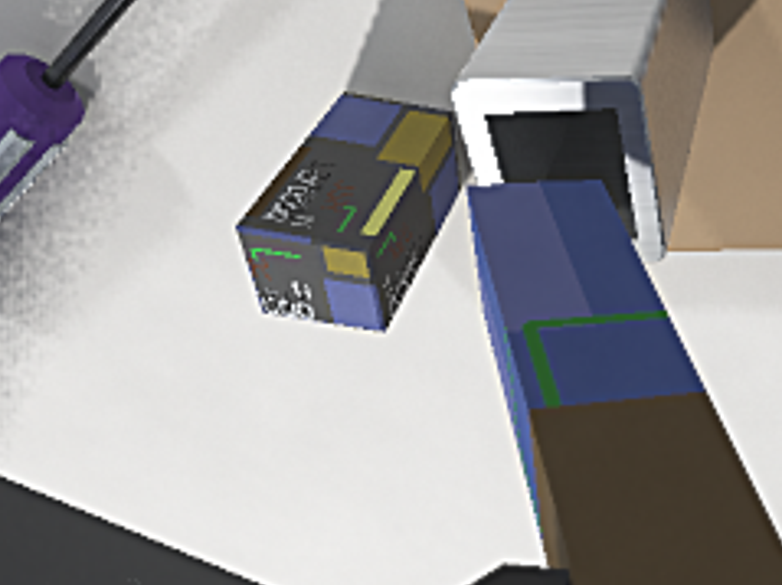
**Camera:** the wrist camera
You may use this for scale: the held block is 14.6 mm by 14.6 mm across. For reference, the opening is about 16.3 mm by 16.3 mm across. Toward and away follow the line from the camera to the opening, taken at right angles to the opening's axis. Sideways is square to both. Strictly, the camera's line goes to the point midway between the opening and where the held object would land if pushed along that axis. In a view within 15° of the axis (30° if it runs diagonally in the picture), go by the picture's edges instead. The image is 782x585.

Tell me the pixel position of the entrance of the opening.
[564, 179]
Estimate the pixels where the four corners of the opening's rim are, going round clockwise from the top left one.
[482, 113], [616, 108], [638, 240], [518, 243]
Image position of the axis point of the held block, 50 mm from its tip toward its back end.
[640, 526]
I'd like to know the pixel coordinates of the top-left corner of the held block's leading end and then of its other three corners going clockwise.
[471, 188], [594, 183], [598, 295], [487, 303]
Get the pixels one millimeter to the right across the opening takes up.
8.6
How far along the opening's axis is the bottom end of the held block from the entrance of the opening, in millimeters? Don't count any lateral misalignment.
15 mm
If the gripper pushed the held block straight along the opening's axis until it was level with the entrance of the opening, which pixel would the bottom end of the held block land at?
[564, 181]
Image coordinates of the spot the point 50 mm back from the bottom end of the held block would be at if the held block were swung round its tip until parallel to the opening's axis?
[411, 566]
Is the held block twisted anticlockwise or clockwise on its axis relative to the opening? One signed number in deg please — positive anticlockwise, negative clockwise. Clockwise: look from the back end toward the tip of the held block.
-9
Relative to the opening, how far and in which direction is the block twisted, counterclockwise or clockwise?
It's twisted 9° clockwise.
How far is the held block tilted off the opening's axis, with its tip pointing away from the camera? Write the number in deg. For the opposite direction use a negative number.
13
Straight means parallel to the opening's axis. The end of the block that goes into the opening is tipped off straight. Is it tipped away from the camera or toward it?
away
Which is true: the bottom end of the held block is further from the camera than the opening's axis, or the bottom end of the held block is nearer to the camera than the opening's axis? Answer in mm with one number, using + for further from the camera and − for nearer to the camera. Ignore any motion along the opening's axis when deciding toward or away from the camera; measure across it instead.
0
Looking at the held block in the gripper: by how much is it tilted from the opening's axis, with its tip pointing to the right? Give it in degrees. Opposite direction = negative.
-18
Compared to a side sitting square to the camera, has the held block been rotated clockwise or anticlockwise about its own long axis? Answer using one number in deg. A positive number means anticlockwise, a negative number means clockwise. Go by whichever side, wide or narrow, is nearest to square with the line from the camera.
-15
